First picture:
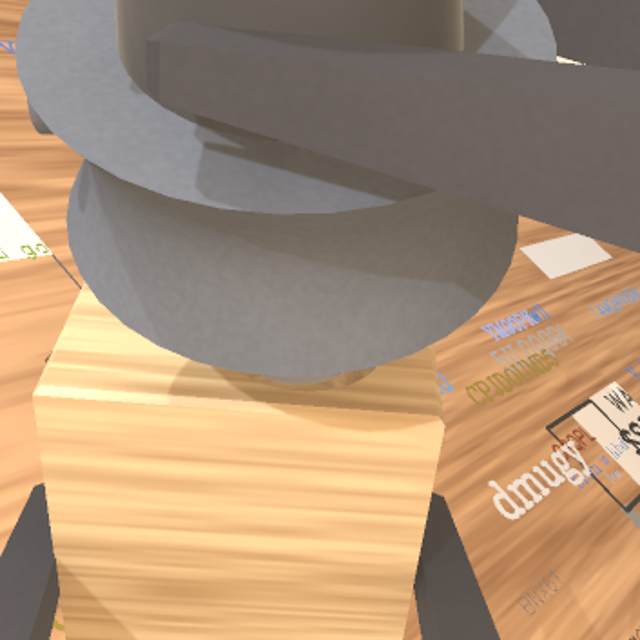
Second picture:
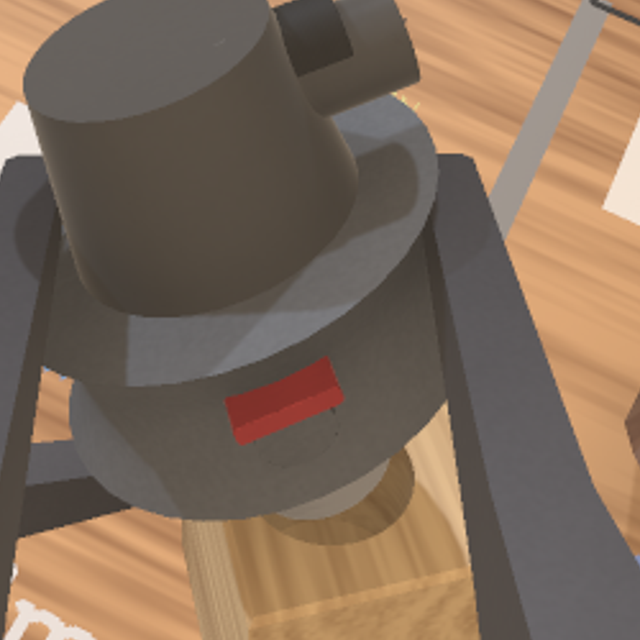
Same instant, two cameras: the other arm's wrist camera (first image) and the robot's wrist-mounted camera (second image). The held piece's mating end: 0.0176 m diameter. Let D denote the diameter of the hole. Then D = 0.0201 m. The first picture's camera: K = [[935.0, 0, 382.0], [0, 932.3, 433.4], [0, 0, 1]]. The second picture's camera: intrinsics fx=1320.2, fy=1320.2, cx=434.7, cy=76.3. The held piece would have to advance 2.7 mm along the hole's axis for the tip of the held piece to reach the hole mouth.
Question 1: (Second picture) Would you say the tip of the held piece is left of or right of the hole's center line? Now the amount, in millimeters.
left, 1.1 mm
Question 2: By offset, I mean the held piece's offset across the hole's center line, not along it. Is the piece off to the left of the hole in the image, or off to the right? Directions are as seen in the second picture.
It's off to the left.
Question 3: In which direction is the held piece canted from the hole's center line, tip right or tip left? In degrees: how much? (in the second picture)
right, 18°
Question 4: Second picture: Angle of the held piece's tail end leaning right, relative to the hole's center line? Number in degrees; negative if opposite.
-18
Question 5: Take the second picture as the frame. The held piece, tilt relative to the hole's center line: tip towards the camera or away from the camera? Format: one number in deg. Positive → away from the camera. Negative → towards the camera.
2
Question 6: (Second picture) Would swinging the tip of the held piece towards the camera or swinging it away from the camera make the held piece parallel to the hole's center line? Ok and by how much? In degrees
towards, 2°
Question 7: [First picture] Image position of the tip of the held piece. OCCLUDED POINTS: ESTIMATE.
(299, 330)
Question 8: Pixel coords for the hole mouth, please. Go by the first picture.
(301, 344)
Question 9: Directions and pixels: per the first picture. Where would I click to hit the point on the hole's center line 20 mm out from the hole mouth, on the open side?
(312, 193)
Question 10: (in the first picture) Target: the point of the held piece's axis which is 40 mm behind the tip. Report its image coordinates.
(292, 28)
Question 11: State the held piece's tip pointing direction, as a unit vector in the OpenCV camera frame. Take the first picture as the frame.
[-0.06, 0.57, 0.82]
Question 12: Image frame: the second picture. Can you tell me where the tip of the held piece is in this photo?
(322, 459)
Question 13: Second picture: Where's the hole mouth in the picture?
(331, 475)
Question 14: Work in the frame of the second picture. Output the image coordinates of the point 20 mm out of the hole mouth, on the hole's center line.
(339, 354)
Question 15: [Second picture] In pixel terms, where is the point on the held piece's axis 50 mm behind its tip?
(183, 131)
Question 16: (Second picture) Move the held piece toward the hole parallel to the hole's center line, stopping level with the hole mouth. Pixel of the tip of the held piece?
(321, 475)
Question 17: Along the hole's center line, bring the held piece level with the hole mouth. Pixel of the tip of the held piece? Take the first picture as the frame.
(298, 349)
